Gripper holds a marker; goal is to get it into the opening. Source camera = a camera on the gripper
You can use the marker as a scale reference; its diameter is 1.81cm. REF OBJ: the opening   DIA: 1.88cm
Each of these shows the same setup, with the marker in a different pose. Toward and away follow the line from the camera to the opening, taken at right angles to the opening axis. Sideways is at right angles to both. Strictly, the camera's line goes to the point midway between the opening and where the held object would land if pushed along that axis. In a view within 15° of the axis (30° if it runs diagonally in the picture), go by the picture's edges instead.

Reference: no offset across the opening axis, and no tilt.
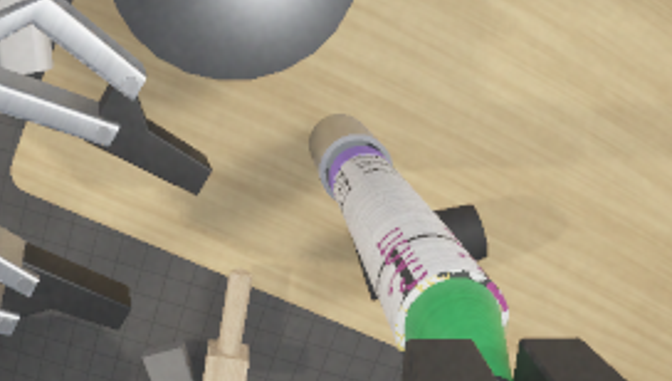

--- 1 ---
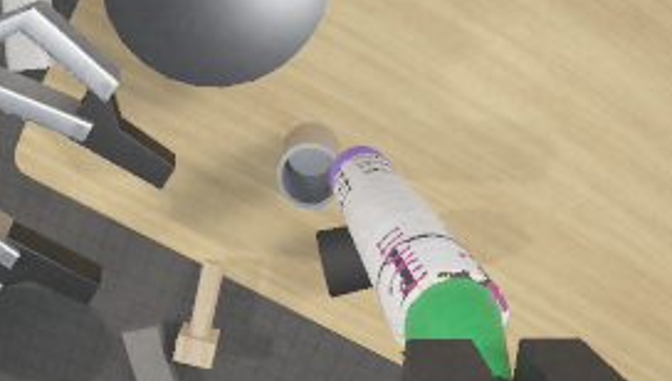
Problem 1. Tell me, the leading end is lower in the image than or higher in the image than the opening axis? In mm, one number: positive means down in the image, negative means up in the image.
-6.4
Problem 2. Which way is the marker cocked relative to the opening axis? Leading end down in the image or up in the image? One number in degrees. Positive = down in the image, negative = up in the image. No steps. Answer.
0.3
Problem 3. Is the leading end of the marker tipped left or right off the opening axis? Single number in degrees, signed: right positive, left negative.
-4.6
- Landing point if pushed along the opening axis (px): [355, 158]

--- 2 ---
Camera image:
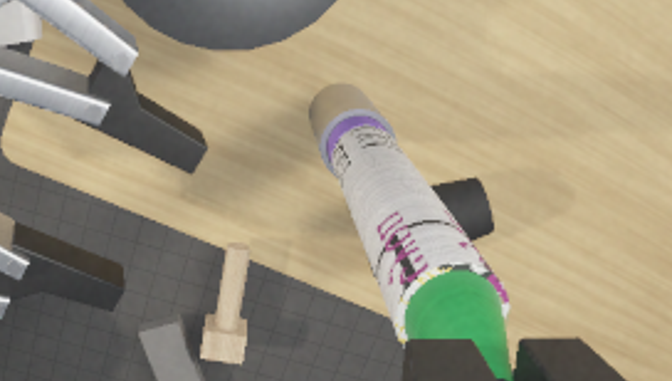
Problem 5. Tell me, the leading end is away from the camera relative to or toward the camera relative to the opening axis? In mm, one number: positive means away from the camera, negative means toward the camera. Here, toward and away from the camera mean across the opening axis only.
-0.3
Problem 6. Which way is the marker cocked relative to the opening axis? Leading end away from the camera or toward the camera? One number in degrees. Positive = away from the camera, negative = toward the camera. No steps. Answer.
-0.2
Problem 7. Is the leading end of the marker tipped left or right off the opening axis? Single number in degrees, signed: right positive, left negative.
-0.3
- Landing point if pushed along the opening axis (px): [358, 146]

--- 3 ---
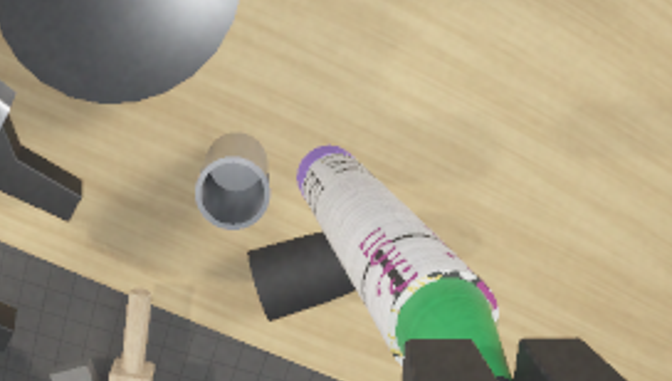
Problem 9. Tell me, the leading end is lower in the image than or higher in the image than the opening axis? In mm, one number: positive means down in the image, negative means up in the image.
-6.5
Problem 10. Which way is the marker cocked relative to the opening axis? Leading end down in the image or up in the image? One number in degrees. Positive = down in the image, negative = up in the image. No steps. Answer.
-0.1
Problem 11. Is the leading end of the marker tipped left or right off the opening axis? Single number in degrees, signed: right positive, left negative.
-4.2
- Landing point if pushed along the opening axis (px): [326, 172]

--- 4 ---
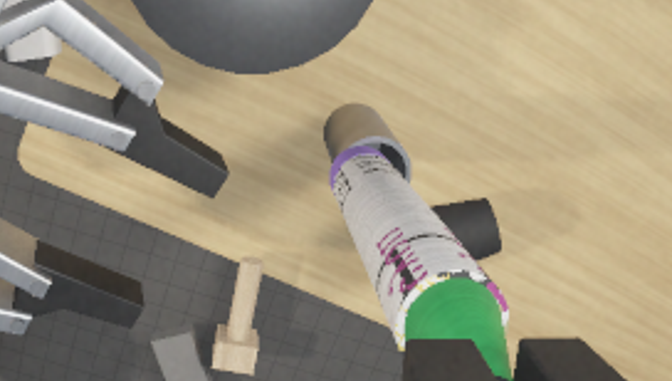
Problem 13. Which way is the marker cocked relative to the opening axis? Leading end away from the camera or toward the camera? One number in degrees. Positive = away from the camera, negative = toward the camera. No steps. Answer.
4.5
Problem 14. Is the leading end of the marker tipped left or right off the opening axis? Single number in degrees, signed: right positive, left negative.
-2.3
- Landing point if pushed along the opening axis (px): [358, 173]

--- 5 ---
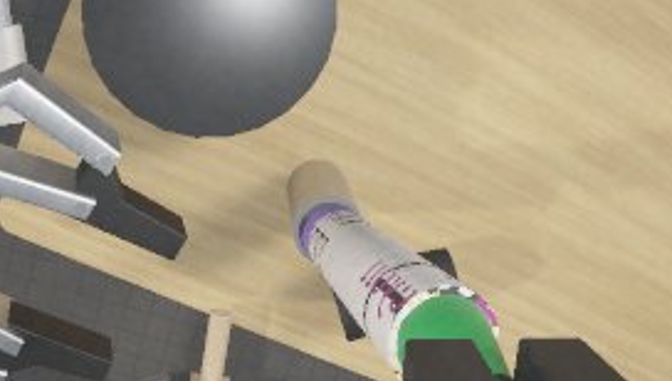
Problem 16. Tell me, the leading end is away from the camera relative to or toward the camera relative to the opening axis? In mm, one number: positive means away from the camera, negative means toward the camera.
-1.8
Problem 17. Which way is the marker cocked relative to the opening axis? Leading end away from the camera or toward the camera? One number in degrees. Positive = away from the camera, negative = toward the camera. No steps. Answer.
9.3
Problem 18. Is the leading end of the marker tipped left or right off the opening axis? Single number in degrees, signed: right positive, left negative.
-6.3
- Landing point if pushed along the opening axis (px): [330, 225]

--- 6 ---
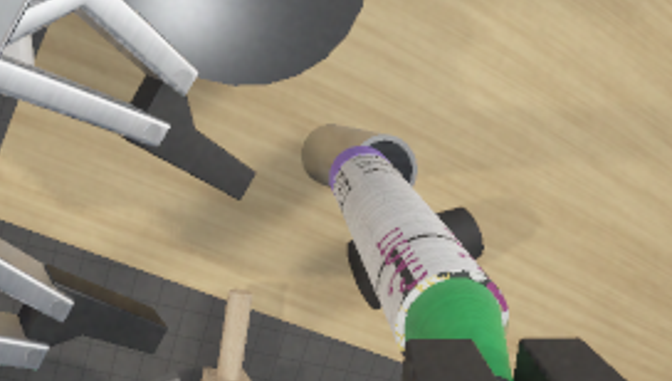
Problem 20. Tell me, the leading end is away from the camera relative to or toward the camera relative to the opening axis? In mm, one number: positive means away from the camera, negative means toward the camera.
-8.9
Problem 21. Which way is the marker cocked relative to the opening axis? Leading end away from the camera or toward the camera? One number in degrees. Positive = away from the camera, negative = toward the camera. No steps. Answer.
11.5
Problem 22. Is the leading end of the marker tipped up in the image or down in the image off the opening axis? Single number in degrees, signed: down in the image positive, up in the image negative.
-8.4
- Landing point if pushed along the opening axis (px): [354, 174]

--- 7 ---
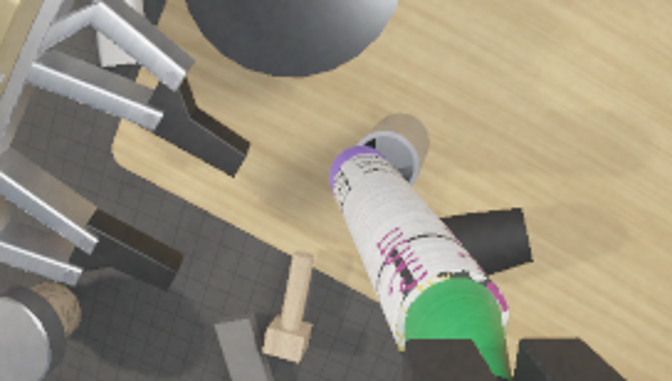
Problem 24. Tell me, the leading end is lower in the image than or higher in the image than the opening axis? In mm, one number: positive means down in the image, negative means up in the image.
-1.2
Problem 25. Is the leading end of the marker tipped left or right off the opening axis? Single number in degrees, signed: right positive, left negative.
-16.6
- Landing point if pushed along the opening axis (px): [372, 160]
